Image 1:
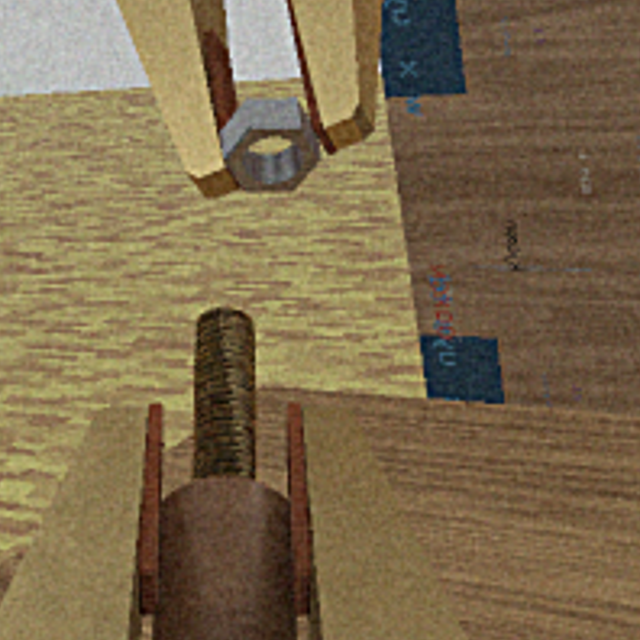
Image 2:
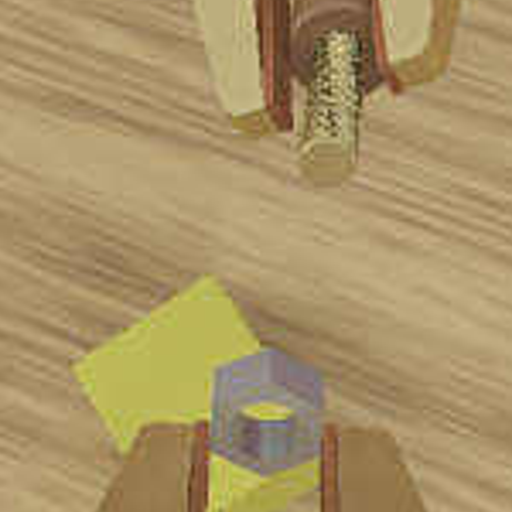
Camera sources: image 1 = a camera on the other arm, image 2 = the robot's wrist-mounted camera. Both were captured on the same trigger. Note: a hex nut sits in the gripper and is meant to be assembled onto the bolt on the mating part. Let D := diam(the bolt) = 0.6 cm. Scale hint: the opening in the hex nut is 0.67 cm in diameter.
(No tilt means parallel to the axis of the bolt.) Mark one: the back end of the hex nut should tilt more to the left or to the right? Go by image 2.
left
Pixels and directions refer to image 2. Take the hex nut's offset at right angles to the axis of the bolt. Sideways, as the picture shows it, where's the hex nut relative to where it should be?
Too far left
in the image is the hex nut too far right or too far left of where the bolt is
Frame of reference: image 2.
too far left
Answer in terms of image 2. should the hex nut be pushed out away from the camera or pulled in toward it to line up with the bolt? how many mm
pulled in toward the camera, 6.3 mm
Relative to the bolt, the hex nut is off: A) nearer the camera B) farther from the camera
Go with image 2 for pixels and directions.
B
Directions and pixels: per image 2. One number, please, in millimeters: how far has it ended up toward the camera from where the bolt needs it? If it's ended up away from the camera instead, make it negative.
-6.3 mm
